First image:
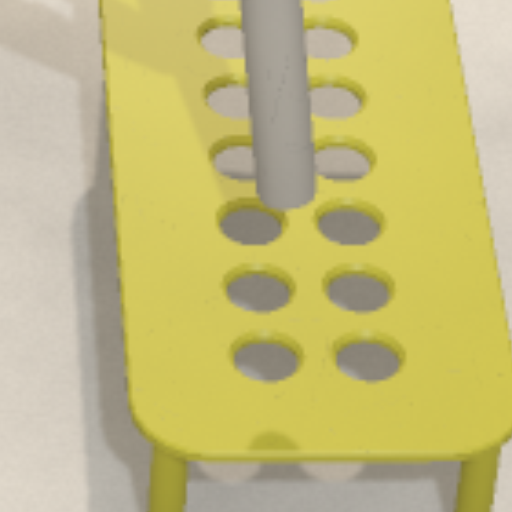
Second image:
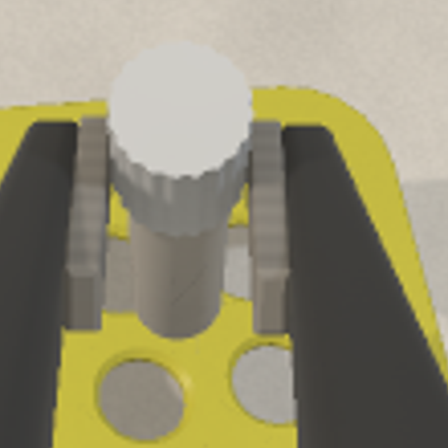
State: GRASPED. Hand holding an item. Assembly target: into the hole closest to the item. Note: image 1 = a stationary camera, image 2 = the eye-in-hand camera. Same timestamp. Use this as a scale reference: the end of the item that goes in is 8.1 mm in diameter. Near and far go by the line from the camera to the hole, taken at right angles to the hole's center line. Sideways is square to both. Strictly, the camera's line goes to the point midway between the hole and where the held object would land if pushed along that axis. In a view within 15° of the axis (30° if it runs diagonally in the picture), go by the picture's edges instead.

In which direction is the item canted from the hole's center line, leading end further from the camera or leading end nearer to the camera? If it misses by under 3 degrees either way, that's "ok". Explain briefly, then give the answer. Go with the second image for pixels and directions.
If it were straight, the item would be seen about 28° from end-on
It's seen about 15° from end-on
Its top leans 28 - 15 = 13° nearer to the camera, so its leading end points further from the camera
Answer: Further

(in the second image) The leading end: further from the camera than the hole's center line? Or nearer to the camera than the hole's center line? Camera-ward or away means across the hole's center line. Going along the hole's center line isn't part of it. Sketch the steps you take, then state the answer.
The second image: leading end at [177, 299], hole at [144, 395]
The first image: leading end at [287, 196], hole at [258, 287]
Let g be the gap along the axis, d the offset away from the second image's camera, and s the offset to the right in the second image
s ≈ -1.0 mm
In the second image it looks 9.2 mm out along the axis: 0.42 g + 0.91 d + 0.01 s = 9.2
In the first image it looks 12.3 mm out along the axis: 0.75 g - 0.29 d - 0.59 s = 12.3
Solving: g = 16.6 mm, d = 2.5 mm
Answer: Further

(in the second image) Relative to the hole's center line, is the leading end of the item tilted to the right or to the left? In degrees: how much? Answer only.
6 degrees right
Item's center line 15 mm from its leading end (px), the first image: [278, 96]
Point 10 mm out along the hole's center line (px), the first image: [264, 231]
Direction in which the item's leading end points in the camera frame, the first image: [0.07, 0.90, 0.42]
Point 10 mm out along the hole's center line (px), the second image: [163, 354]
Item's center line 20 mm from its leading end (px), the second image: [178, 234]
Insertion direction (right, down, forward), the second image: [-0.22, 0.44, 0.87]
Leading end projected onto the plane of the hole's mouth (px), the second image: [144, 370]
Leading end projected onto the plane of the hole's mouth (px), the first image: [278, 289]

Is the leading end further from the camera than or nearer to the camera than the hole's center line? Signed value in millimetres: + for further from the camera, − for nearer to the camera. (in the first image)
-0.2
